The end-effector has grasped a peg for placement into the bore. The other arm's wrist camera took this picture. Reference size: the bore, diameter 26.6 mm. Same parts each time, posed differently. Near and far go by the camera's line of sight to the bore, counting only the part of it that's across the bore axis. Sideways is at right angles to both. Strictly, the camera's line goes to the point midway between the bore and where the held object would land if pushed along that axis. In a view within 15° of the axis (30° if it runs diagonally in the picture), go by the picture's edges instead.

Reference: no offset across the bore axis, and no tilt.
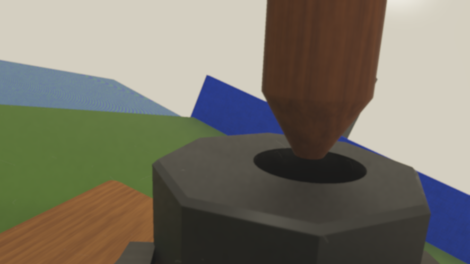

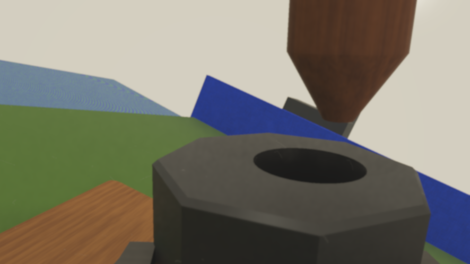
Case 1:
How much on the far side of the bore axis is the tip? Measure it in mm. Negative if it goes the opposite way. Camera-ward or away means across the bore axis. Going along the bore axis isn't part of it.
-1
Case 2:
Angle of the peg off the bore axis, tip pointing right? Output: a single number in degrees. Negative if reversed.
1.2
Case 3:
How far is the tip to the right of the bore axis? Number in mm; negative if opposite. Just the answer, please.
6
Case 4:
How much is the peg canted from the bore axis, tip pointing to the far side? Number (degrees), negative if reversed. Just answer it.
1.7
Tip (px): [338, 119]
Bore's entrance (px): [308, 163]
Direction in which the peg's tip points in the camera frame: [0.00, 0.96, 0.29]

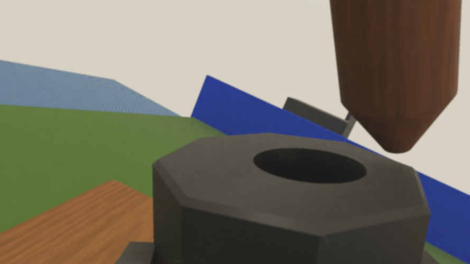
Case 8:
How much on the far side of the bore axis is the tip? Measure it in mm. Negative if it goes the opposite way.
14
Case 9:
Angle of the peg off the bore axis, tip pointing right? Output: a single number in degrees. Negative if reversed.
10.7
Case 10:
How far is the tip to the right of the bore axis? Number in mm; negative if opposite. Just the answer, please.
20
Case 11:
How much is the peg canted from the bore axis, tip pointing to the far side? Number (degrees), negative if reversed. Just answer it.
16.9
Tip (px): [397, 146]
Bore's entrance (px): [308, 163]
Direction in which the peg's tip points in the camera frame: [0.25, 0.86, 0.44]

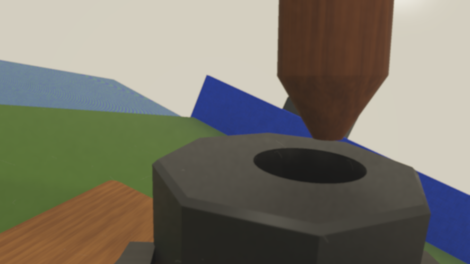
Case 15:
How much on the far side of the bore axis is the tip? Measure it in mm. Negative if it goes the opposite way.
2
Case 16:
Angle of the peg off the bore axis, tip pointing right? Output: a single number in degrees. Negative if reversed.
3.4
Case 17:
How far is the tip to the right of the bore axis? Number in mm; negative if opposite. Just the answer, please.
4
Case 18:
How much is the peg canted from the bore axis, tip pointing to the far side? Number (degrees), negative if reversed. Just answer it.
-4.6
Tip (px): [327, 138]
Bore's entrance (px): [308, 163]
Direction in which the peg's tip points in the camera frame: [0.01, 0.98, 0.18]

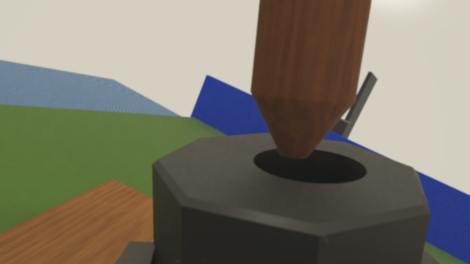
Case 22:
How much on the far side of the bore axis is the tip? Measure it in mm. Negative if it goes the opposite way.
3
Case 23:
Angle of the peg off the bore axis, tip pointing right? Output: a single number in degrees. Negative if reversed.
-2.2
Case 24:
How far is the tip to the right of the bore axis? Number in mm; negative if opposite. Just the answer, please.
-4
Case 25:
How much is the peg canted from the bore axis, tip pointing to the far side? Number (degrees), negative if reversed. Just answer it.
-3.6
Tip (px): [293, 155]
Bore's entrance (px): [308, 163]
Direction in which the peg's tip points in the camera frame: [-0.08, 0.97, 0.22]

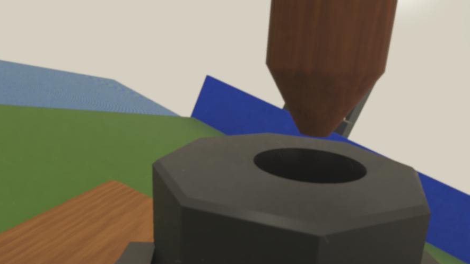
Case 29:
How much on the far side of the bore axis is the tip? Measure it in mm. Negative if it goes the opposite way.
-3
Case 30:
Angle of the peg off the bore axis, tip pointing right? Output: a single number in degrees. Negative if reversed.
-1.6
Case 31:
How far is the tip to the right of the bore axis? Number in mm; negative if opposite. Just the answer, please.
1
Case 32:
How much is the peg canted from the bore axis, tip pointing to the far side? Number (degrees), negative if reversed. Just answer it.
1.4
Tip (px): [314, 133]
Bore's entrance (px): [308, 163]
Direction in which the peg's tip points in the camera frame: [-0.05, 0.95, 0.30]

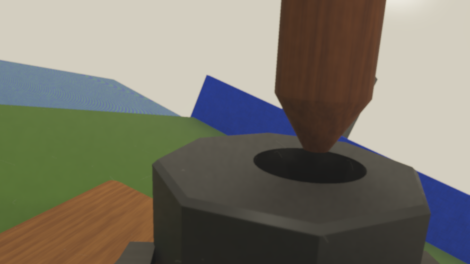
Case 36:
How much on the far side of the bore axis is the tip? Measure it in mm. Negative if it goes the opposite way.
13
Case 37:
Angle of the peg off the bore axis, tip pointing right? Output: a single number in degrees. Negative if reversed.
-0.1
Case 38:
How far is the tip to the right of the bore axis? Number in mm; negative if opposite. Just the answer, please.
2
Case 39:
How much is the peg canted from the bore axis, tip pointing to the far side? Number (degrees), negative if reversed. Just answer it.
-0.2
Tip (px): [315, 149]
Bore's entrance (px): [308, 163]
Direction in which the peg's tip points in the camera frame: [-0.03, 0.96, 0.26]

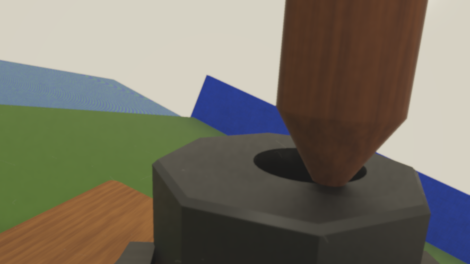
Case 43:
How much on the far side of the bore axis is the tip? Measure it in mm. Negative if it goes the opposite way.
-11
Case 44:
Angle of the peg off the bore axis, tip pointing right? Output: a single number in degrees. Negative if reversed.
-0.7
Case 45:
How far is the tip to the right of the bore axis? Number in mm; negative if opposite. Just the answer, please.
5
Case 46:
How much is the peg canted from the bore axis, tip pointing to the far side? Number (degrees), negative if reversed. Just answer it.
-1.5
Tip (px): [328, 180]
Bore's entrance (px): [308, 163]
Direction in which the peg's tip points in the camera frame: [-0.05, 0.97, 0.24]
